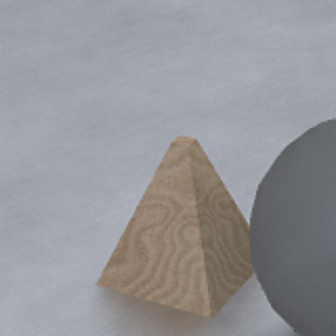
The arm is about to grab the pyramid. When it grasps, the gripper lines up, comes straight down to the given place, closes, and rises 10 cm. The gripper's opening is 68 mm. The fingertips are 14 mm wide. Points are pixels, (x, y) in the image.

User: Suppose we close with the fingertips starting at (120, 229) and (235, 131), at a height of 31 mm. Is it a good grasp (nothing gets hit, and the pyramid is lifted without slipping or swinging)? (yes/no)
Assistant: yes
